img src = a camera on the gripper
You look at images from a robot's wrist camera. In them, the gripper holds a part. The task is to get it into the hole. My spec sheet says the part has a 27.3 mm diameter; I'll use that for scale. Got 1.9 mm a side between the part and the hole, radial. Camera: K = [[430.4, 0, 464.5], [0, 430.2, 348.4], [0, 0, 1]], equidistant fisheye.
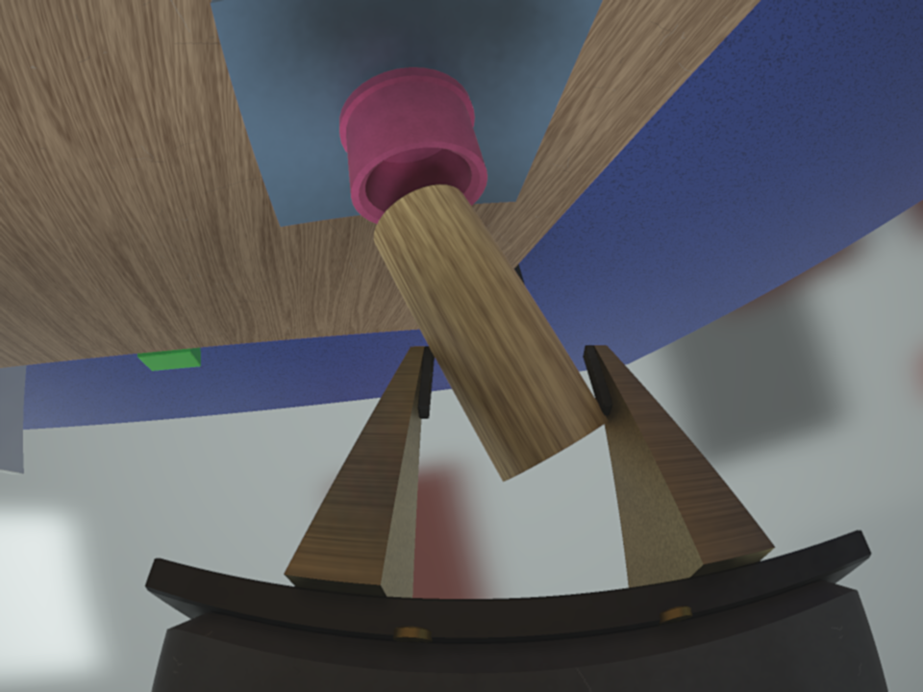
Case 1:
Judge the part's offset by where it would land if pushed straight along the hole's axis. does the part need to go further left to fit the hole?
no
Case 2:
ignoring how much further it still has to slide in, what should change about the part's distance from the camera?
make it farther
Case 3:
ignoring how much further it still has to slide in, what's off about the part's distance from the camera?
it's too close
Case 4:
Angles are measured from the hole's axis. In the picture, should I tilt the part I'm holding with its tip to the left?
No
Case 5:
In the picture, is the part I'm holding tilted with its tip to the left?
Yes
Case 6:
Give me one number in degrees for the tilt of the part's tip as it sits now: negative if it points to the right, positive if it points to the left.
+17°
